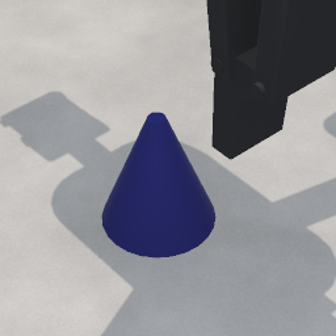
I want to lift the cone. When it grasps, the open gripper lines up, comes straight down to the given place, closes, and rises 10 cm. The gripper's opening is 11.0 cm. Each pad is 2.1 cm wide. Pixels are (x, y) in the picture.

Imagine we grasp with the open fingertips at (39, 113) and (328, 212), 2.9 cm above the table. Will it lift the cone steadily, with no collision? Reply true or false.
true
